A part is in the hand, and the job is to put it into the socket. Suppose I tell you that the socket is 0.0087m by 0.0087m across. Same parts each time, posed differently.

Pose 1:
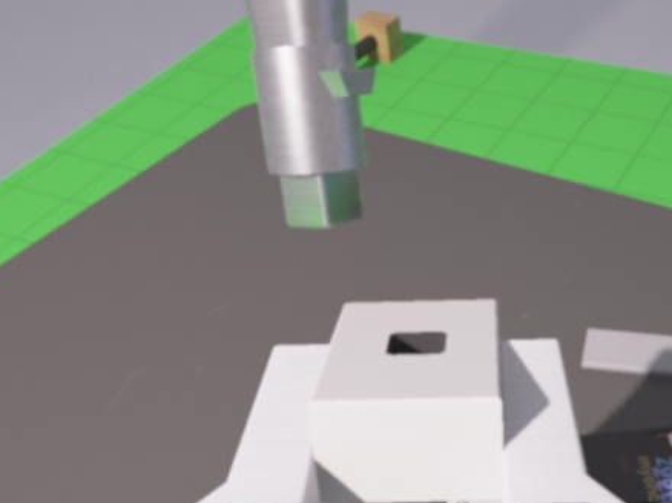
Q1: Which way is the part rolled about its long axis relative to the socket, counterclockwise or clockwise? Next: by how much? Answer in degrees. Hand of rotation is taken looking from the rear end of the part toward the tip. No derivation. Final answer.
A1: clockwise, 32°

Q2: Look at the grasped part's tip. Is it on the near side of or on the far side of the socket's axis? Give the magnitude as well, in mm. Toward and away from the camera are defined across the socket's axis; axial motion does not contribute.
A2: near side, 4 mm

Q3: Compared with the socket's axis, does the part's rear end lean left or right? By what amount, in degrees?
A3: left, 1°

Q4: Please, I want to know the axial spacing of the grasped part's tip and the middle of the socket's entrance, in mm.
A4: 20 mm

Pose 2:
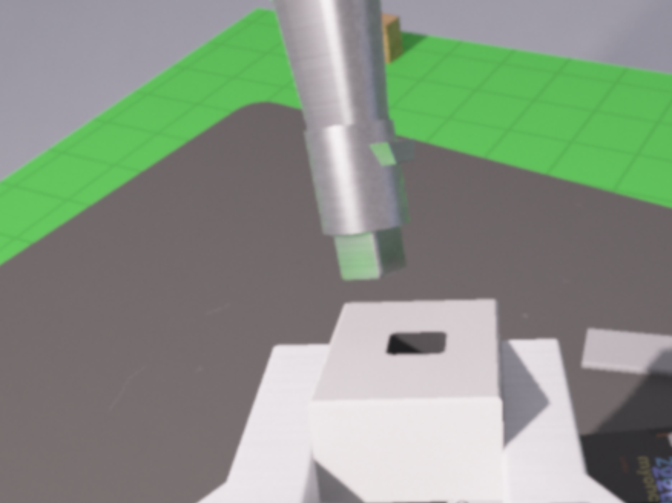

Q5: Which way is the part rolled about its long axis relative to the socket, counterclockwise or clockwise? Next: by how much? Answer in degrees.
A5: clockwise, 27°

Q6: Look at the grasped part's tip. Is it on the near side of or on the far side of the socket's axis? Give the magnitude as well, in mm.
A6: far side, 7 mm

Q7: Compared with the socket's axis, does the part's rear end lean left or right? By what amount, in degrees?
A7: left, 5°

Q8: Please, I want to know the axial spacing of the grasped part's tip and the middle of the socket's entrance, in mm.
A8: 9 mm

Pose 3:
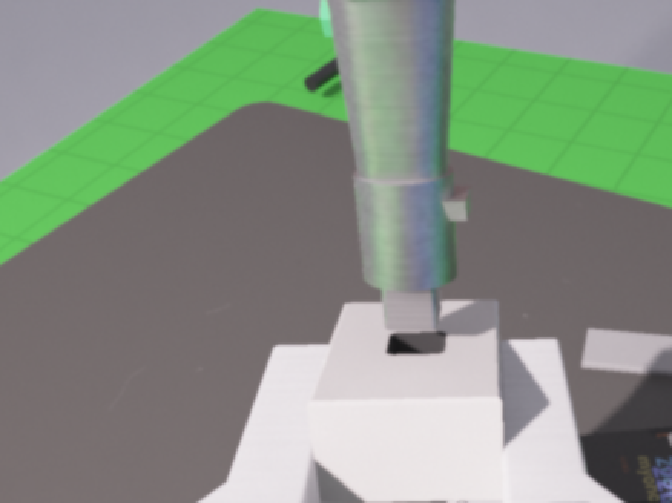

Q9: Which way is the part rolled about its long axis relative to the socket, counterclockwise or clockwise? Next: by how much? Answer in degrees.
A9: clockwise, 4°

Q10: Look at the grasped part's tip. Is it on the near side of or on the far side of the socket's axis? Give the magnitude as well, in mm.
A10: near side, 2 mm

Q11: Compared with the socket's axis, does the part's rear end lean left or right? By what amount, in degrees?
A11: 0°

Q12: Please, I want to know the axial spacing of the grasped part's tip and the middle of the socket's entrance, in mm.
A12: 4 mm

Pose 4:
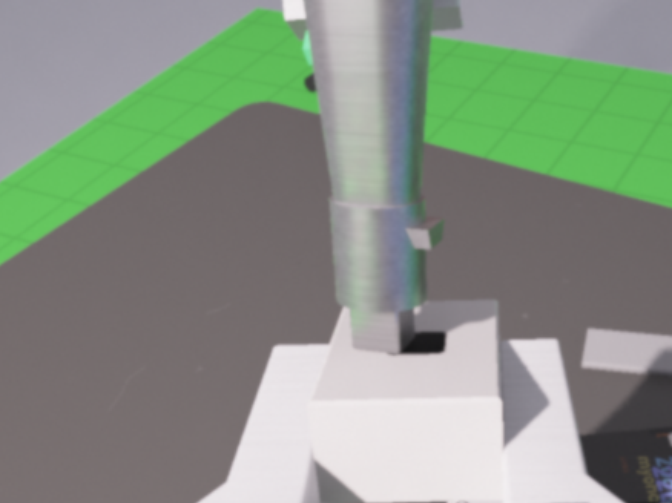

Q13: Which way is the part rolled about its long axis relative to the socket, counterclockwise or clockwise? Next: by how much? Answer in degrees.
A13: clockwise, 16°

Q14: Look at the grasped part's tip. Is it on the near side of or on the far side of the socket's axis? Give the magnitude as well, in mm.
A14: 0 mm

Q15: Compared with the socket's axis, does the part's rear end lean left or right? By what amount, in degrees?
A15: right, 2°

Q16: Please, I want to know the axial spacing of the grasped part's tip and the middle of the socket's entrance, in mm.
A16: 0 mm

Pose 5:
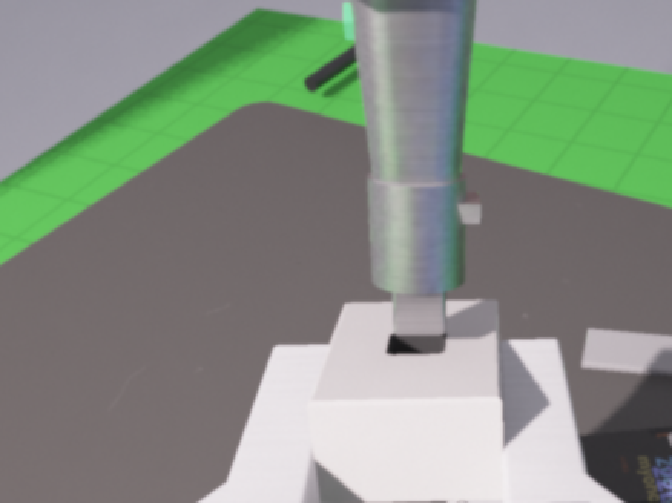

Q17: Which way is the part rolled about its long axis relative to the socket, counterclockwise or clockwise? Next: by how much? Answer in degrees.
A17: counterclockwise, 4°

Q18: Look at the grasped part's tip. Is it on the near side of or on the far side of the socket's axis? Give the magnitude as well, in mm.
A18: near side, 2 mm

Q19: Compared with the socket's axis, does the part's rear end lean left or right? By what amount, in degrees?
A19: right, 2°

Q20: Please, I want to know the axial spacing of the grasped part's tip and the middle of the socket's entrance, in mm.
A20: 4 mm

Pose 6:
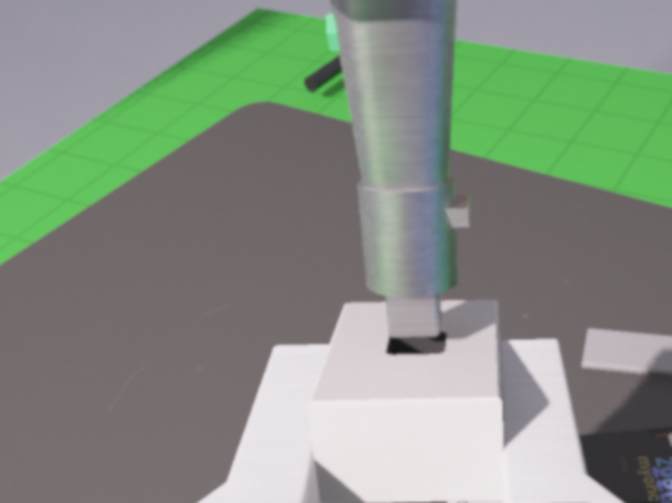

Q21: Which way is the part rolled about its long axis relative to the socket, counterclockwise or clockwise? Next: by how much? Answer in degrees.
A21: 0°

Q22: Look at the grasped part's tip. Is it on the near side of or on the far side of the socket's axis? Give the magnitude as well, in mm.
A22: 0 mm

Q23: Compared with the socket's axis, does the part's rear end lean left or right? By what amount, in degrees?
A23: 0°

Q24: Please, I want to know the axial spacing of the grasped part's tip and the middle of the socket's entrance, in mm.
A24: 3 mm

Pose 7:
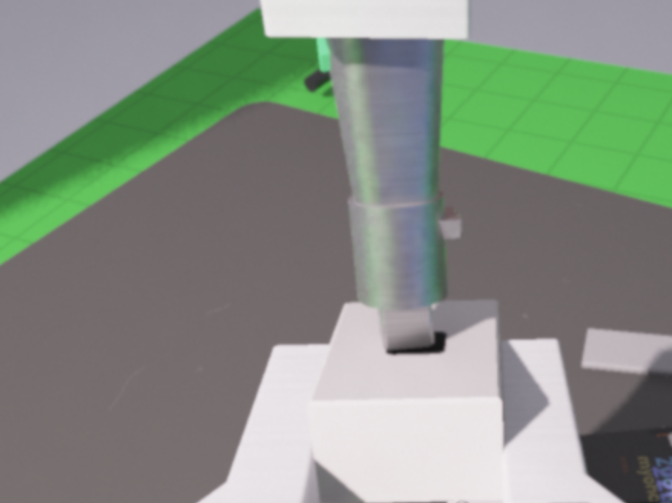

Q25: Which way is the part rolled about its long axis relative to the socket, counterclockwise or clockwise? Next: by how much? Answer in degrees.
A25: counterclockwise, 11°

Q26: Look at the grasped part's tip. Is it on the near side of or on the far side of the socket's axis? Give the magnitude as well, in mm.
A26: far side, 1 mm

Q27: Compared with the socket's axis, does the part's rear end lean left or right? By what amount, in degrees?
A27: 0°

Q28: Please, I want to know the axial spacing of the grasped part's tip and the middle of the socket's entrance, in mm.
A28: 0 mm

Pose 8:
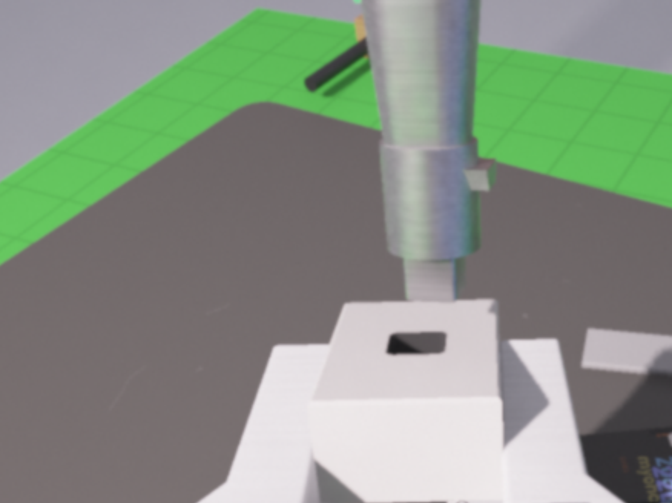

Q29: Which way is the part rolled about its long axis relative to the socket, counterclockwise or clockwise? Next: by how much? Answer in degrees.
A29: clockwise, 11°

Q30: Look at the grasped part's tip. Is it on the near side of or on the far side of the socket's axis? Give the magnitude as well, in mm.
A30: 0 mm

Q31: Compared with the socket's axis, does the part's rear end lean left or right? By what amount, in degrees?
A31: 0°

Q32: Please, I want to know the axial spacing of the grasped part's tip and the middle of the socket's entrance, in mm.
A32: 8 mm
